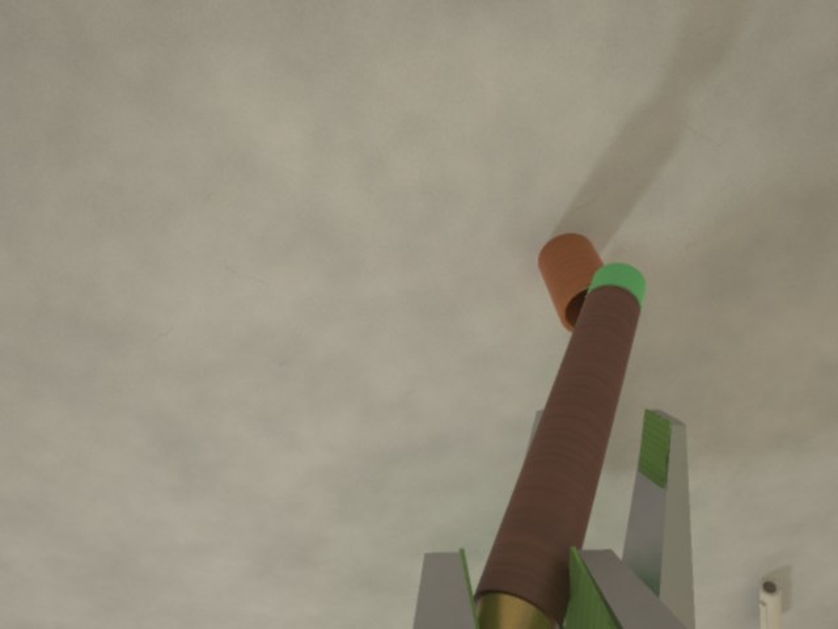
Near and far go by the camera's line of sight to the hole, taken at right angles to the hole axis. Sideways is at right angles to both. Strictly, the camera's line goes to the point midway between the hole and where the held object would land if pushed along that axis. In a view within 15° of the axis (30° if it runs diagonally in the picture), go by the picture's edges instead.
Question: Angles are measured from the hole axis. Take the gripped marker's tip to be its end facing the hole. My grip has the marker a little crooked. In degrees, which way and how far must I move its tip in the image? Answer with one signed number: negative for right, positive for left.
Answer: 24°
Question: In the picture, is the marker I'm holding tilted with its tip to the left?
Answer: No
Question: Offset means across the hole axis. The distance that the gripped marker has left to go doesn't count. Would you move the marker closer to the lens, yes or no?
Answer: No
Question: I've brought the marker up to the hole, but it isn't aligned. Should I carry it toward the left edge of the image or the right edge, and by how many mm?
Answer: The left edge, 11.8 mm
